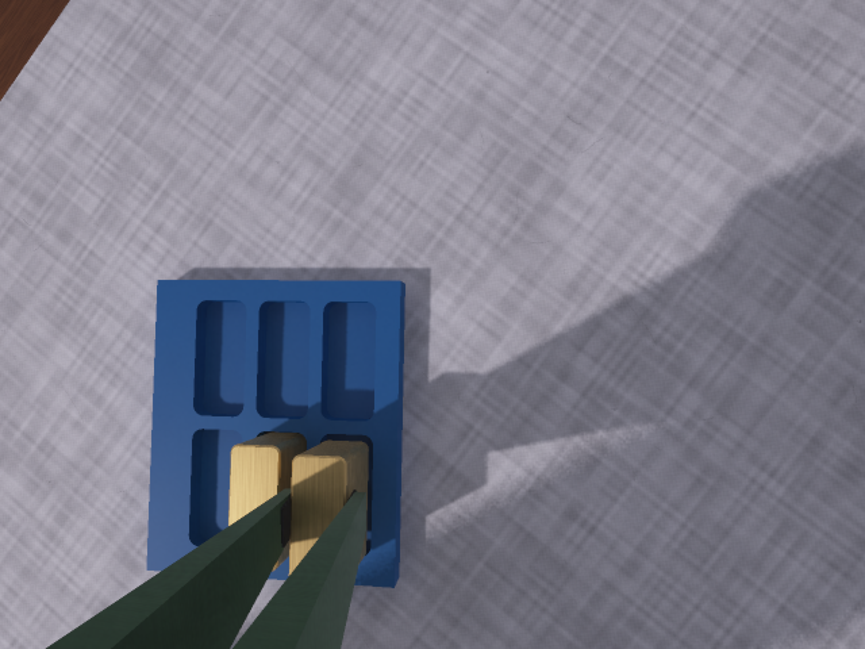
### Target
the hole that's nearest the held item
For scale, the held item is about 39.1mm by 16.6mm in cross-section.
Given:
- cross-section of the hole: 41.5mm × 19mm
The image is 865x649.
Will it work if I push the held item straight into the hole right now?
Yes. It's lined up and straight, so slide it straight in.
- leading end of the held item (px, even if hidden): (344, 498)
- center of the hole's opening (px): (345, 494)
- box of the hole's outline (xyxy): [316, 433, 373, 557]
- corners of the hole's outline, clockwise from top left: (320, 433), (373, 435), (370, 557), (316, 554)
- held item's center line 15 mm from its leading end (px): (330, 510)
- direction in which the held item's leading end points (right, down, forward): [0.12, 0.04, 0.99]
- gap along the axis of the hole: 3 mm
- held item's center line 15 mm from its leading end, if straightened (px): (330, 510)
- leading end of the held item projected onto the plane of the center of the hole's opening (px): (346, 496)
